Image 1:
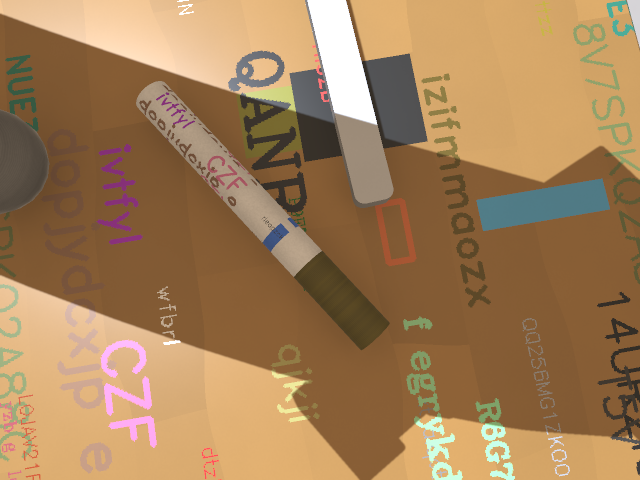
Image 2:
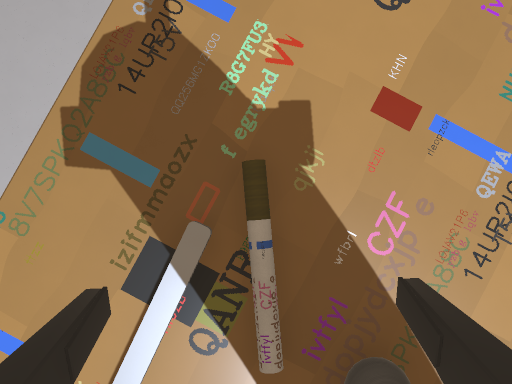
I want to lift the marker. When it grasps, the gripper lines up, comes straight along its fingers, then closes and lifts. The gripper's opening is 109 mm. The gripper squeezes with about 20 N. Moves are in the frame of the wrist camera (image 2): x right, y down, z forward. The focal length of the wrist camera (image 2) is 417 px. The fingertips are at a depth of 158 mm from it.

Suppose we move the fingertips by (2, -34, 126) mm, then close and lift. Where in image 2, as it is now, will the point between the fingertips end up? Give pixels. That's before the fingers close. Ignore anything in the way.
(257, 200)

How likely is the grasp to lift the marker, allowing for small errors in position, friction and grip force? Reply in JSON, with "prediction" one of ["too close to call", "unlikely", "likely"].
{"prediction": "likely"}

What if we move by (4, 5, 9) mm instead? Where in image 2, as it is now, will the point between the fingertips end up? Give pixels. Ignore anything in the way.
(264, 303)

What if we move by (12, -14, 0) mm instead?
(284, 259)

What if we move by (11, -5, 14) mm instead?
(281, 275)

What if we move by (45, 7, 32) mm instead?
(353, 293)
